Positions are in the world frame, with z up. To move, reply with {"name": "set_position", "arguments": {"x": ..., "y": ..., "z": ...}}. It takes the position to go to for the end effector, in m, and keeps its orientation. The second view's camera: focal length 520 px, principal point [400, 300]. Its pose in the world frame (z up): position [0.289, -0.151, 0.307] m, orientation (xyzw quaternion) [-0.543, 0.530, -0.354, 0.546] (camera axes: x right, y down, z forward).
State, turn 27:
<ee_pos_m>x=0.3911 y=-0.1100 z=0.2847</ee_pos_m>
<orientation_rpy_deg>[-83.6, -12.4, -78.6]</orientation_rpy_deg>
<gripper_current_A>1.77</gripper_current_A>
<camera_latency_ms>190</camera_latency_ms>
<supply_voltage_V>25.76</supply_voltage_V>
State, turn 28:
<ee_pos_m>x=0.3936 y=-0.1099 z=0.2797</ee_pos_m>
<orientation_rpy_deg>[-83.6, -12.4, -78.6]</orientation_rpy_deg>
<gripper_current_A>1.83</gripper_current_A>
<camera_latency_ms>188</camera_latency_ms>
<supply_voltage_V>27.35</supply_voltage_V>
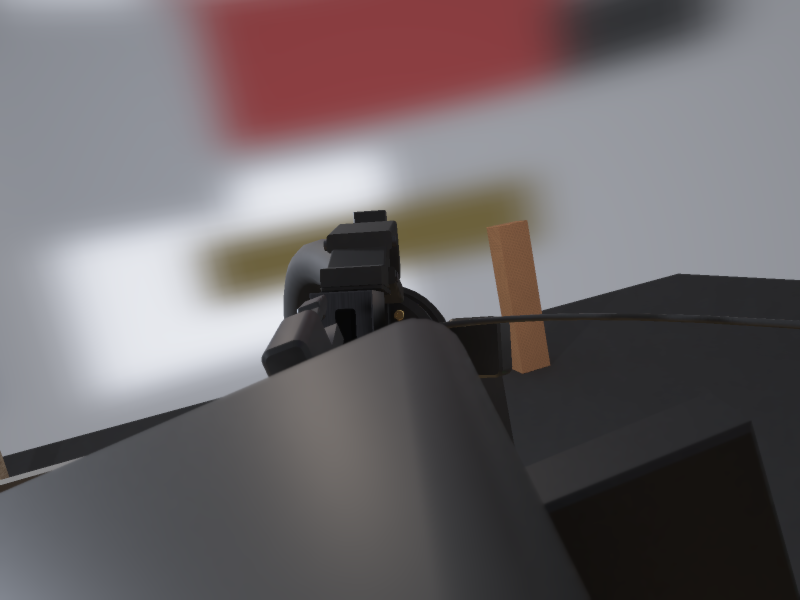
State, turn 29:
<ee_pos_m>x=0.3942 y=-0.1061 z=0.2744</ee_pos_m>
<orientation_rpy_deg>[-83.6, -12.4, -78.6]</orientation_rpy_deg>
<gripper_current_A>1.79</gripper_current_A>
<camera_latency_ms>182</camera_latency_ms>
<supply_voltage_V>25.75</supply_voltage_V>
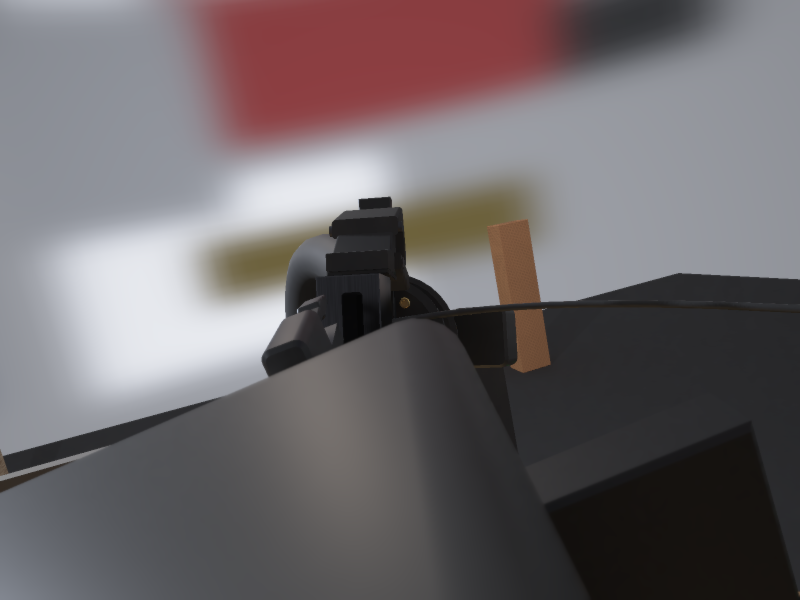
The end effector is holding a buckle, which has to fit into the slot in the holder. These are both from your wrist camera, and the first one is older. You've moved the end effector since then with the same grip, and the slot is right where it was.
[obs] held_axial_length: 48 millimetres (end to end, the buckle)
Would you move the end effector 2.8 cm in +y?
{"name": "set_position", "arguments": {"x": 0.3942, "y": -0.0781, "z": 0.2744}}
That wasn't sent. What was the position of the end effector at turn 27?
x=0.3911 y=-0.1100 z=0.2847
